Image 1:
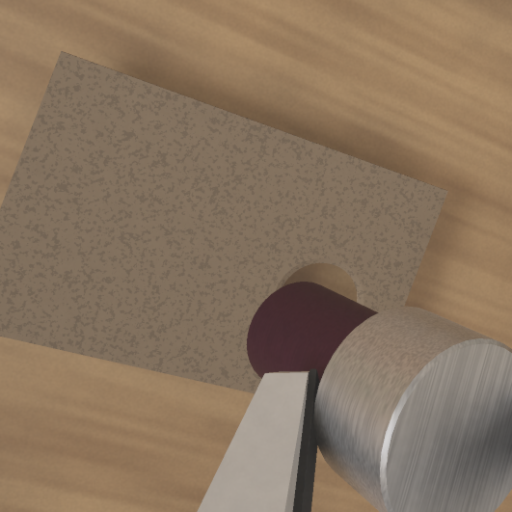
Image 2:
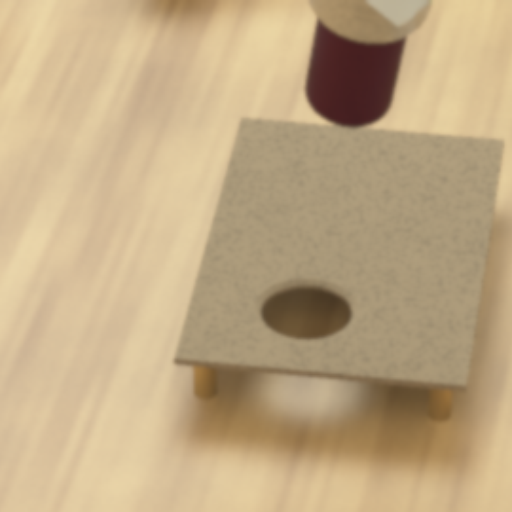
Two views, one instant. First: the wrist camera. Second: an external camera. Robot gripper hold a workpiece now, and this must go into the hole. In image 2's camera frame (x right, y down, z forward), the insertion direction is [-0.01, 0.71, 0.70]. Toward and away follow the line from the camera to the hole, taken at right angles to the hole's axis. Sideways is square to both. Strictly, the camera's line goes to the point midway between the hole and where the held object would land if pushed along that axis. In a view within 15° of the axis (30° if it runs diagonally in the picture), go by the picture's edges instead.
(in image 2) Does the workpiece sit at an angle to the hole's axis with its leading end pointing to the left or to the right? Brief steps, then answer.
Leading end at (347, 98)
20 mm back along its center line: (361, 32)
If it were straight, that would be at (350, 10)
The difference has a component of 11.4 px to the right
At about 5.07 px/mm, that's 11.4 / 5.07 = 2.2 mm
Its rear end leans asin(2.2 / 20) = 6° that way, so its leading end points to the left
Answer: left

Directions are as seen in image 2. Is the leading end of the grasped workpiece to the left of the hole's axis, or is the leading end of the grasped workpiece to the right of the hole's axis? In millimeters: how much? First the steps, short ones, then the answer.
Leading end at (347, 98), hole at (306, 309)
Gap along the axis ≈ 42.3 mm
Pushed straight in, it lands at (342, 270)
Its miss has a component of 35.5 px to the right
Scale that way ≈ 4.72 px/mm
Offset = 35.5 / 4.72 = 7.5 mm
Answer: 7.5 mm right

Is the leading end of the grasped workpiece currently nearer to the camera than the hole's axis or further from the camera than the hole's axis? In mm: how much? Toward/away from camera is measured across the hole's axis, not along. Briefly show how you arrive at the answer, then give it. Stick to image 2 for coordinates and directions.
Image 2: leading end at (347, 98), hole at (306, 309)
Image 1: leading end at (291, 330), hole at (318, 303)
Let g be the gap along the axis, d the offset away from image 2's camera, and s the offset to the right in image 2
s ≈ 7.5 mm
In image 2 it looks 42.4 mm out along the axis: 0.81 g + 0.59 d = 42.4
In image 1 it looks 1.9 mm out along the axis: 0.37 g - 0.58 d - 0.72 s = 1.9
Solving: g = 42.0 mm, d = 14.2 mm
Answer: 14.2 mm further

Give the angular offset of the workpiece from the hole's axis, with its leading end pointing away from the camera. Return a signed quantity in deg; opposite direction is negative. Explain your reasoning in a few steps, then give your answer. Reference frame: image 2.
If it were straight, the workpiece would be seen about 58° from end-on
It's seen about 40° from end-on
Its rear end leans 58 - 40 = 18° nearer to the camera, so its leading end points further from the camera
Answer: 18
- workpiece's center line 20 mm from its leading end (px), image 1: (350, 367)
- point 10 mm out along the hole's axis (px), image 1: (326, 317)
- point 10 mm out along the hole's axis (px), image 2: (307, 269)
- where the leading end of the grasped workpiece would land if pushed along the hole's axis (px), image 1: (268, 263)
